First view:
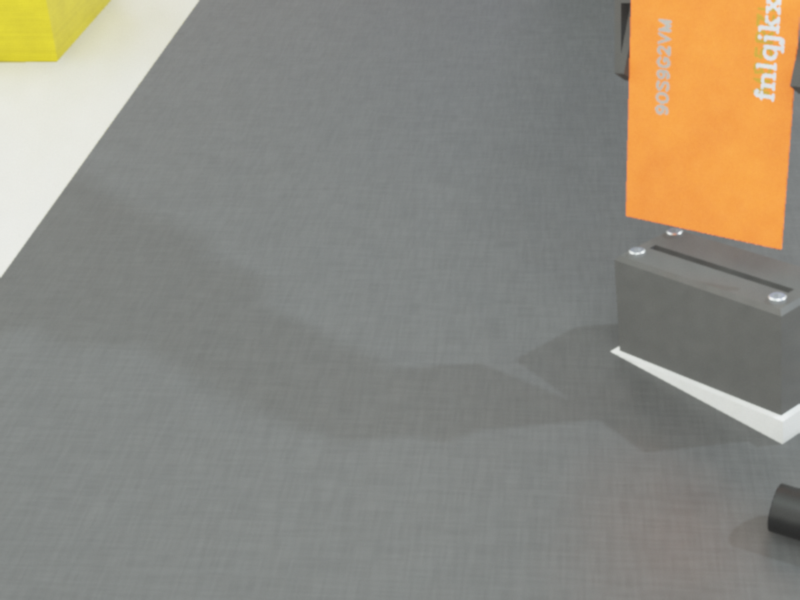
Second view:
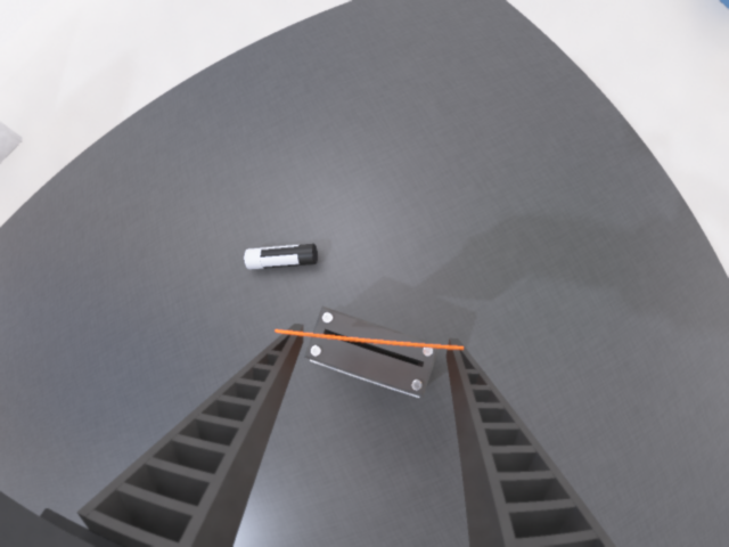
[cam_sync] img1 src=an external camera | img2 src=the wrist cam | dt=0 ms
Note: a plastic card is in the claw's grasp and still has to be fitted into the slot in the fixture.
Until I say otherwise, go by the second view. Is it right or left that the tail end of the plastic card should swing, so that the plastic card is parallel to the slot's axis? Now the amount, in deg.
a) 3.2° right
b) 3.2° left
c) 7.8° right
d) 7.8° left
a

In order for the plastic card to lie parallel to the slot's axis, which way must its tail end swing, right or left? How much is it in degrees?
3.2° right

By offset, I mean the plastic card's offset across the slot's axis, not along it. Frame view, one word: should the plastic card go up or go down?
down

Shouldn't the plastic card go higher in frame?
No

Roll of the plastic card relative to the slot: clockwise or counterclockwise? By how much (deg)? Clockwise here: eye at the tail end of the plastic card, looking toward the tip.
13.2° counterclockwise

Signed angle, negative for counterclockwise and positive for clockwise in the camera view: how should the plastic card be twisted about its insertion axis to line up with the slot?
13.2°

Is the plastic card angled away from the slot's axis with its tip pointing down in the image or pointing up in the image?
Up

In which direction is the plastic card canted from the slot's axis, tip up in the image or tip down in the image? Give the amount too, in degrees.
3.1° up
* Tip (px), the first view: (701, 232)
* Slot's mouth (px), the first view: (718, 267)
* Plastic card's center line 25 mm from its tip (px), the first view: (704, 158)
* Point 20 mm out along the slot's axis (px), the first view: (717, 211)
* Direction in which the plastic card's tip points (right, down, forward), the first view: [0.05, 0.90, 0.42]
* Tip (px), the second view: (382, 343)
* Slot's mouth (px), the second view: (373, 348)
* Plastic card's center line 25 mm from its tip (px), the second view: (379, 342)
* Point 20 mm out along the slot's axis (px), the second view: (372, 346)
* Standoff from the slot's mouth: 12.9 mm
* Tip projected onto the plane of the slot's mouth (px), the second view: (382, 344)
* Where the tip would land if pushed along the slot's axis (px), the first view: (702, 268)
